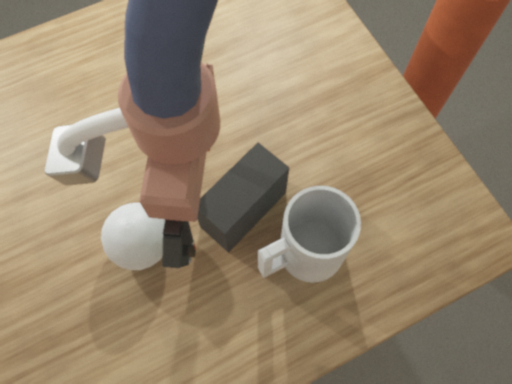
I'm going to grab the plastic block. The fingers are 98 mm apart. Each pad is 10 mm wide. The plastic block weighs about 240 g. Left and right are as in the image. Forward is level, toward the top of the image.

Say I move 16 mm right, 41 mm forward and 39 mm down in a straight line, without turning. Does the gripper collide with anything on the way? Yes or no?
Yes
